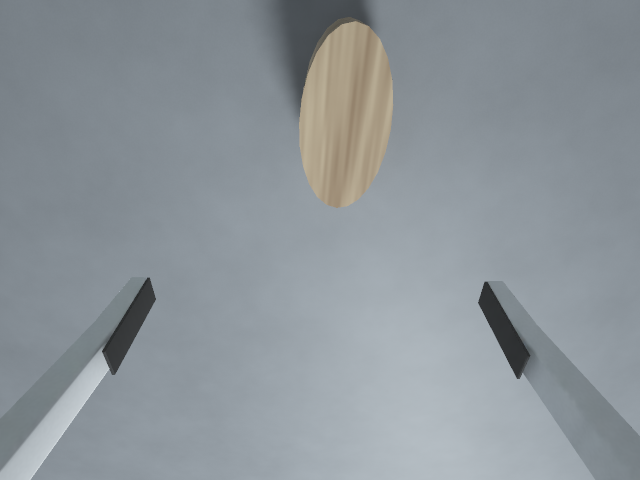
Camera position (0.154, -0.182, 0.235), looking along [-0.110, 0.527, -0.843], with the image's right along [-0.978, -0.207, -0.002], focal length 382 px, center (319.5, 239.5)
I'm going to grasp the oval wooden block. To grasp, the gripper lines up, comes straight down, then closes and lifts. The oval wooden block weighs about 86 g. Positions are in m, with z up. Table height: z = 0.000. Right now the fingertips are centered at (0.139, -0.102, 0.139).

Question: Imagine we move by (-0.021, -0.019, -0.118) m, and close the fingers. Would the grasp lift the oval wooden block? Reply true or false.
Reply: true
